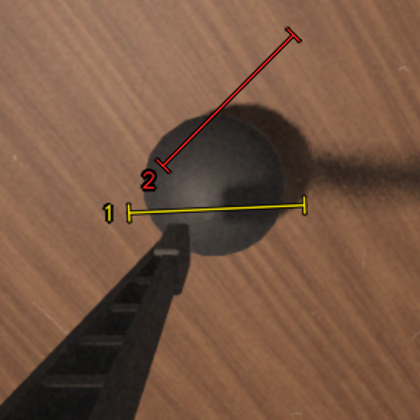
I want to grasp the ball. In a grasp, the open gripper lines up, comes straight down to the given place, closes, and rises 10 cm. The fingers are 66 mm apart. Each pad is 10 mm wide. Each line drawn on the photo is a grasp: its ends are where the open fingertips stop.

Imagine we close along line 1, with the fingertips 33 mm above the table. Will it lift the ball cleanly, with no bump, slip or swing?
Yes.
